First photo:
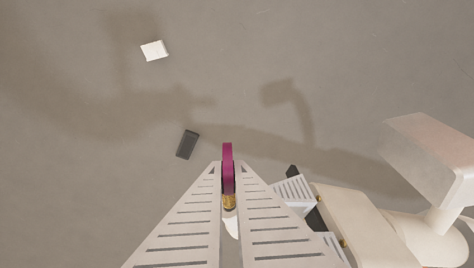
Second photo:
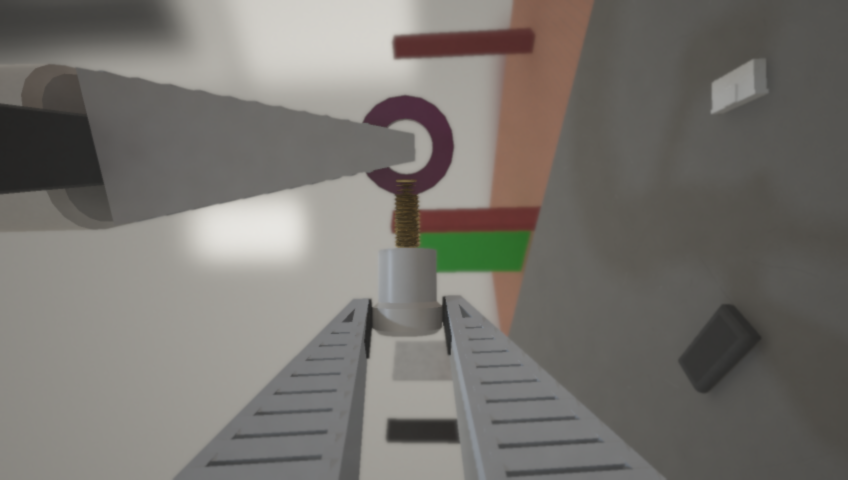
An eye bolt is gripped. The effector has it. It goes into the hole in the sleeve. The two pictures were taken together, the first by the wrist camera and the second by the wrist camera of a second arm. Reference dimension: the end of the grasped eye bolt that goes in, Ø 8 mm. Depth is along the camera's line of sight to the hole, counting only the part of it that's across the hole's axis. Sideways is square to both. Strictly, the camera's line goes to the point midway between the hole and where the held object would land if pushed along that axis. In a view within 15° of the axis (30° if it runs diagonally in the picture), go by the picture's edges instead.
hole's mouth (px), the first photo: (230, 204)
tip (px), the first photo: (229, 203)
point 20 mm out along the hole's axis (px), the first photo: (216, 184)
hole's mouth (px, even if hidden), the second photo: (407, 250)
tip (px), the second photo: (407, 245)
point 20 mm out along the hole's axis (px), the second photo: (407, 186)
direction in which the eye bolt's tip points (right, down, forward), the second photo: [0.00, 0.97, 0.24]
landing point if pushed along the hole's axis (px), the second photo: (407, 250)
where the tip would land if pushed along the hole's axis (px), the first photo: (230, 204)

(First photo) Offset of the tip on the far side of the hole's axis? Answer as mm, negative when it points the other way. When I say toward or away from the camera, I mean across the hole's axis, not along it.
0.0

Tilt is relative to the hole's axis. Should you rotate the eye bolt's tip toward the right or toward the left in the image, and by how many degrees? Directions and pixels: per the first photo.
Toward the right, 19°

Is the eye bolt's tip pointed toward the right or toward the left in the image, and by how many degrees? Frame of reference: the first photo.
Toward the left, 19°
